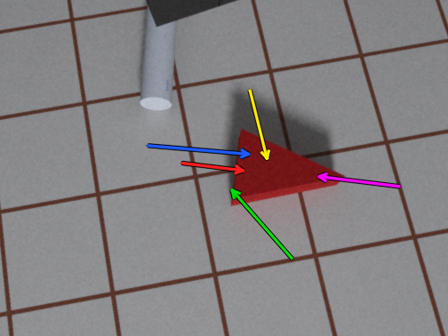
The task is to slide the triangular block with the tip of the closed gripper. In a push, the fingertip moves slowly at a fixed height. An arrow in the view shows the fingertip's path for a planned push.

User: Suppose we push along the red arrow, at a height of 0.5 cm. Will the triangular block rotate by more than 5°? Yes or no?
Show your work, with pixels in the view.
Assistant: The push goes from (182, 163) to (242, 170).
In the view, it goes mostly right.
The center of mass is at (270, 172).
The push's line passes through the center of mass.
Pushing right, through the center of mass, slides it with almost no turn.
Answer: No
